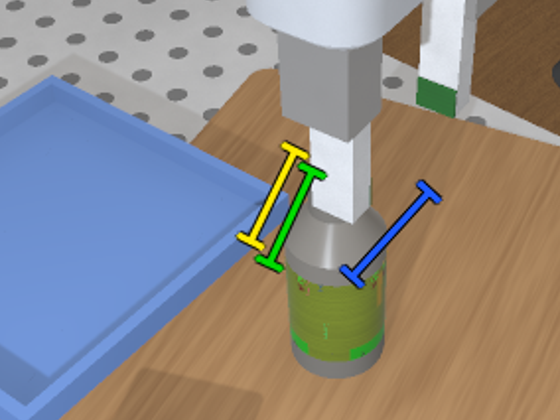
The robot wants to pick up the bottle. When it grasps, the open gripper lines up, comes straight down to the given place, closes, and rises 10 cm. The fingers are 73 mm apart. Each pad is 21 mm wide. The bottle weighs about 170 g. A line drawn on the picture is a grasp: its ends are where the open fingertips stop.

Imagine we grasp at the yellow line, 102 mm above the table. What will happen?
The fingers miss it, and close on air.
